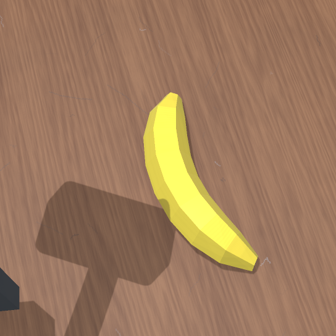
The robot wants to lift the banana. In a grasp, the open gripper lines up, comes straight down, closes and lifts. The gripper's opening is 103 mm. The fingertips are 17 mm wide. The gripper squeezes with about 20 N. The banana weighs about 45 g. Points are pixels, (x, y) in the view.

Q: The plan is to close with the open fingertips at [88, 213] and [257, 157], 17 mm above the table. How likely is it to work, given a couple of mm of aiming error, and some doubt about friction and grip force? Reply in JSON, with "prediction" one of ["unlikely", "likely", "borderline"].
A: {"prediction": "borderline"}
